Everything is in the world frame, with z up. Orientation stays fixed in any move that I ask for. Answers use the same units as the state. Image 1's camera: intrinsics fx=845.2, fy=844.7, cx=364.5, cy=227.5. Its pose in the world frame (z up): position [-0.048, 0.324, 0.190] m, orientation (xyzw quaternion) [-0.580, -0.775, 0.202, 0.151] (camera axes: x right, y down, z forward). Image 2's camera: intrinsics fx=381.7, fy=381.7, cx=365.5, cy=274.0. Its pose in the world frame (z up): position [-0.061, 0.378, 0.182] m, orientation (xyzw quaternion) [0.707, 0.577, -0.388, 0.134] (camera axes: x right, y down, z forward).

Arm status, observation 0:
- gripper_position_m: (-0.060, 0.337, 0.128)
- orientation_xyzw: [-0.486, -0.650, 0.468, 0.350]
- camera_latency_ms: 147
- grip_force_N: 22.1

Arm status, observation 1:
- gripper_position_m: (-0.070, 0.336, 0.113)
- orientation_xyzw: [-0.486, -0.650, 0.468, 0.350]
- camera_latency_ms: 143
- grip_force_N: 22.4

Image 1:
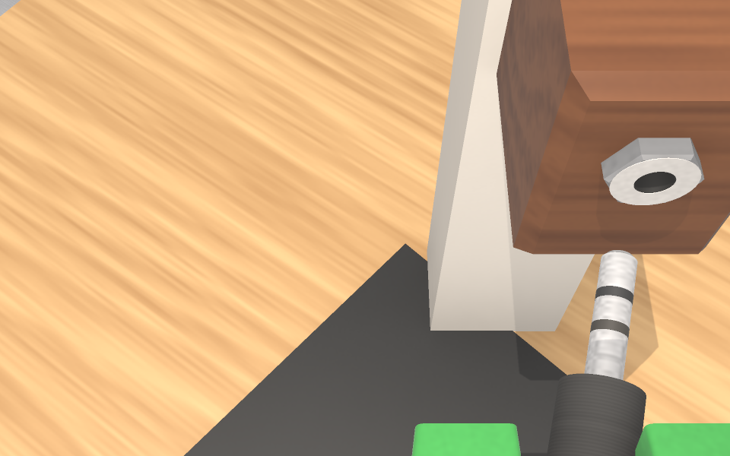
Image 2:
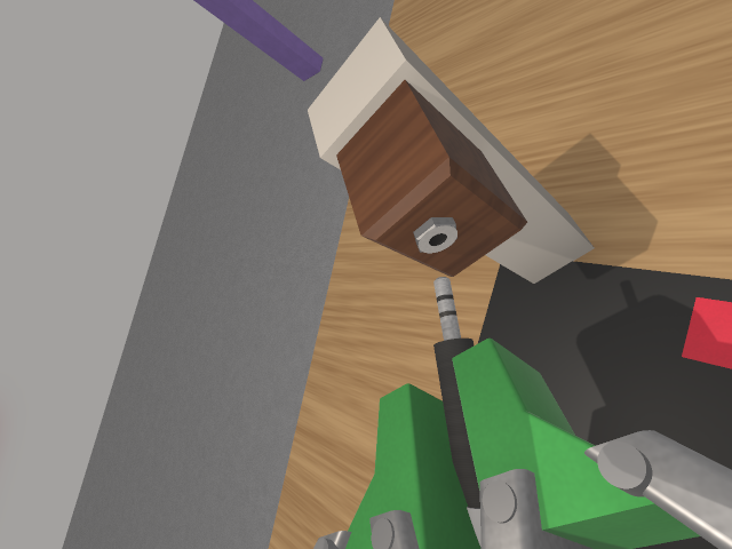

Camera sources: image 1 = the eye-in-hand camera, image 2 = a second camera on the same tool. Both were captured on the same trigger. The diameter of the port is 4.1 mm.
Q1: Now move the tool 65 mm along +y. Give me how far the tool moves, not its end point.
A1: (0.000, 0.065, 0.000)
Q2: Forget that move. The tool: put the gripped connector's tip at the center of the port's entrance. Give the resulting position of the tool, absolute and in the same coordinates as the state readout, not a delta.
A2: (-0.078, 0.338, 0.115)
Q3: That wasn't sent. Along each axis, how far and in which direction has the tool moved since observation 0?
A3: (-0.010, -0.001, -0.015)
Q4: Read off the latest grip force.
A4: 22.4 N
